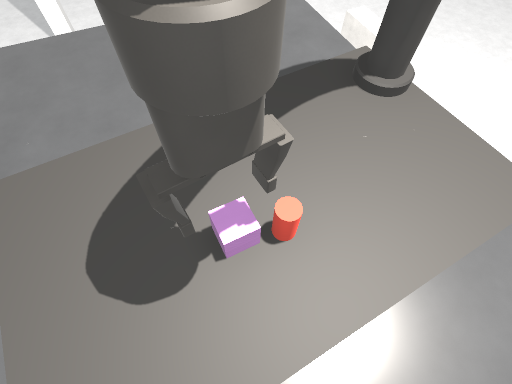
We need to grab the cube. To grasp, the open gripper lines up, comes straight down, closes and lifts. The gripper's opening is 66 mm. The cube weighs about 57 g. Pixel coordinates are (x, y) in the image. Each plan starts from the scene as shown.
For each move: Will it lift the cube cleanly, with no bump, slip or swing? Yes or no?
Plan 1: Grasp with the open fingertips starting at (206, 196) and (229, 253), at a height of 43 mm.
No
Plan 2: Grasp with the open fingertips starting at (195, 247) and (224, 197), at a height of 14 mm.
No
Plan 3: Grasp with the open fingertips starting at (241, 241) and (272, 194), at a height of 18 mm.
No
